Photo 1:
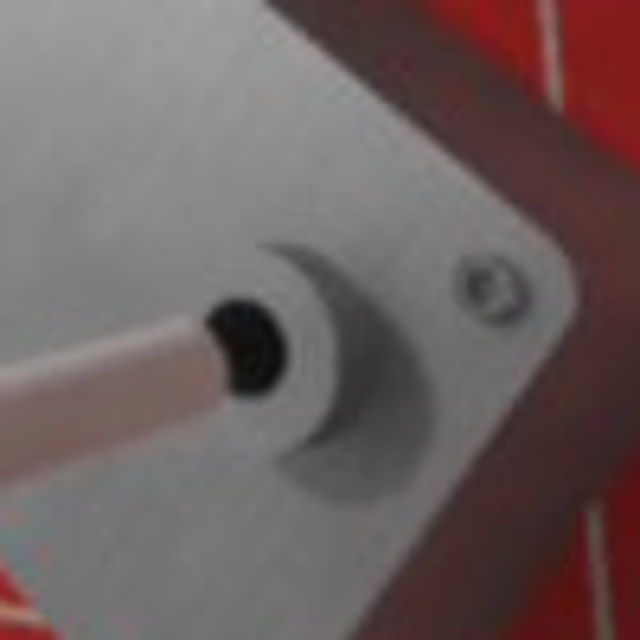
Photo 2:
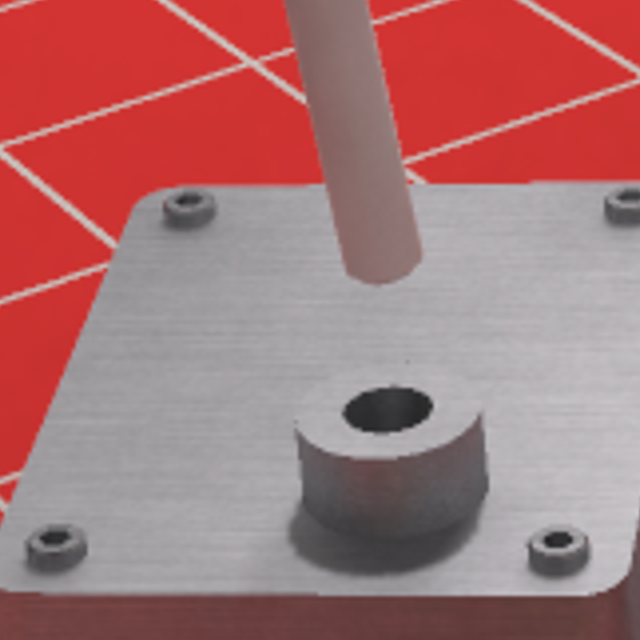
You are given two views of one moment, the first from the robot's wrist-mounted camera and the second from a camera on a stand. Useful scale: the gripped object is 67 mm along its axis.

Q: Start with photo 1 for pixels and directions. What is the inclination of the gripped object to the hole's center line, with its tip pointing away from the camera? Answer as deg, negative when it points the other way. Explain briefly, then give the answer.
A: Tip at [194, 367]
20 mm back along its center line: [28, 419]
If it were straight, that would be at [40, 385]
The difference has a component of 17.8 px away from the camera
At about 13.92 px/mm, that's 17.8 / 13.92 = 1.3 mm
Its rear end leans asin(1.3 / 20) = 4° that way, so its tip points toward the camera
=> -4
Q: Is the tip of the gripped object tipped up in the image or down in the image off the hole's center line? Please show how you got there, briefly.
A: Tip at [194, 367]
20 mm back along its center line: [28, 419]
If it were straight, that would be at [40, 385]
The difference has a component of 32.7 px down in the image
At about 17.92 px/mm, that's 32.7 / 17.92 = 1.8 mm
Its rear end leans asin(1.8 / 20) = 5° that way, so its tip points up in the image
=> Up
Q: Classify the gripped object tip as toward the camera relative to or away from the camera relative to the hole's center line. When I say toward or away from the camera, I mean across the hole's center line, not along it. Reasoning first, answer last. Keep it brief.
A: Photo 1: tip at [194, 367], hole at [243, 348]
Photo 2: tip at [386, 270], hole at [387, 409]
Let g be the gap along the axis, d the offset away from photo 1's camera, and s the offset downward in photo 1
s ≈ 0.9 mm
In photo 1 it looks 3.5 mm out along the axis: 0.45 g + 0.89 d - 0.01 s = 3.5
In photo 2 it looks 10.3 mm out along the axis: 0.87 g + 0.39 d - 0.29 s = 10.3
Solving: g = 13.4 mm, d = -2.8 mm
=> Toward
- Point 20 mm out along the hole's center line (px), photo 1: [108, 363]
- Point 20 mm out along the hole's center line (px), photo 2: [364, 174]
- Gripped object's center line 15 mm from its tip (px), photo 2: [346, 93]
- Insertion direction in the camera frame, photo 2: [0.10, 0.96, 0.27]
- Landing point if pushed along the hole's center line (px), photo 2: [401, 426]
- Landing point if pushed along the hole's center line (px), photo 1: [279, 357]
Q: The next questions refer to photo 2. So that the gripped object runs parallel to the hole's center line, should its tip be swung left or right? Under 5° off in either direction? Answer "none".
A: Left
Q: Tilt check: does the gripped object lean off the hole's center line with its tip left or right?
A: Right
